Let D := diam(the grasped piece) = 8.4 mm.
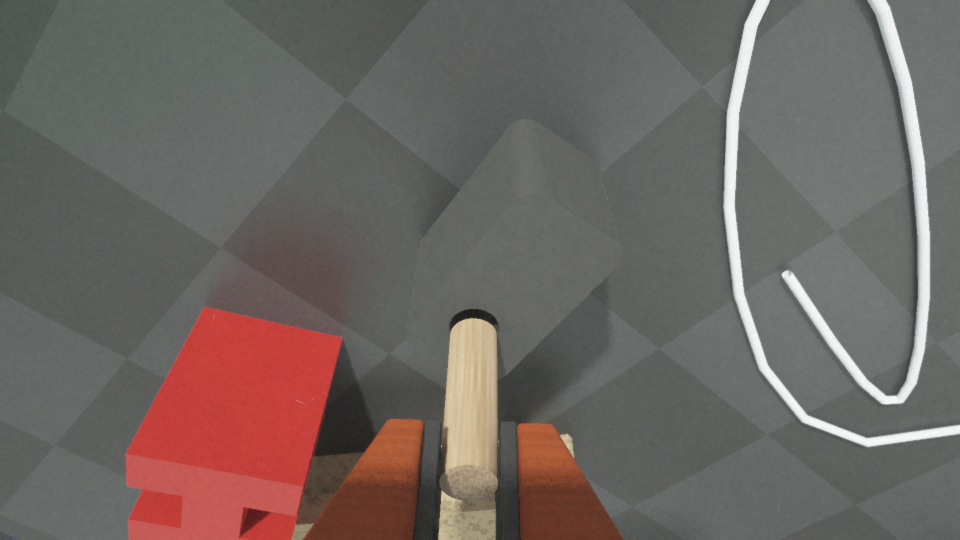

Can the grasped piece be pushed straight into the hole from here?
Yes. It's lined up and straight, so push it straight in.

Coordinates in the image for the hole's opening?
x=474, y=328

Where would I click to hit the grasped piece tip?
x=473, y=336

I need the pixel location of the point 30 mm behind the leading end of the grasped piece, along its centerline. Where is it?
x=468, y=477

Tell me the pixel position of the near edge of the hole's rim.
x=474, y=310

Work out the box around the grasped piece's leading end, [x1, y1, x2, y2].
[450, 318, 497, 353]

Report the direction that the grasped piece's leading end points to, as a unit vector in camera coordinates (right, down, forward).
[0.02, -0.60, 0.80]

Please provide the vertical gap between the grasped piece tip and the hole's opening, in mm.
2 mm

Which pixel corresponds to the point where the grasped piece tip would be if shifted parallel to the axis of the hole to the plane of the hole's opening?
x=473, y=328

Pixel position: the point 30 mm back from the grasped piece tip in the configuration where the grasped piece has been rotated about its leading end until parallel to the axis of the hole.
x=468, y=478
